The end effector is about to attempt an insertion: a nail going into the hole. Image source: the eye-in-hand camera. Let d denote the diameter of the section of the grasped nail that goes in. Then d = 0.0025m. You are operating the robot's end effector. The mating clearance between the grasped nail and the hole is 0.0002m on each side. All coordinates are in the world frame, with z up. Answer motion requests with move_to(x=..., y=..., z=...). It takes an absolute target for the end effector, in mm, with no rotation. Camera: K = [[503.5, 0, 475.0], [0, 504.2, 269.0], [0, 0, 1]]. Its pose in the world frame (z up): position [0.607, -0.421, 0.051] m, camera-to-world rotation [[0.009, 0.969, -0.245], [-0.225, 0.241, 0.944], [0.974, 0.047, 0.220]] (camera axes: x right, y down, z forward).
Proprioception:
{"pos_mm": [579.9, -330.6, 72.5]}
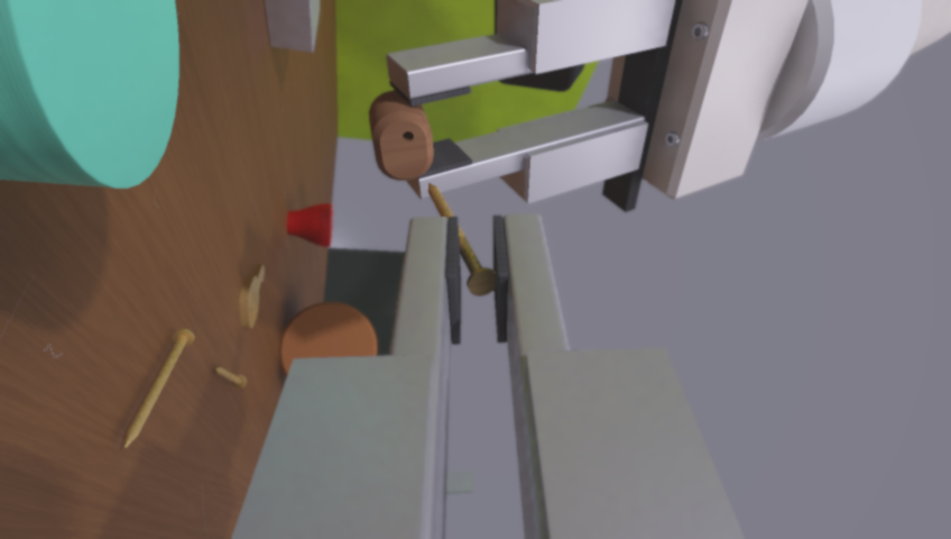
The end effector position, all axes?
[579.9, -330.6, 72.5]
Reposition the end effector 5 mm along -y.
move_to(x=579.9, y=-335.6, z=72.5)
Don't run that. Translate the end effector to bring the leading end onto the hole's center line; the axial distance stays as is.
move_to(x=578.6, y=-332.8, z=69.7)
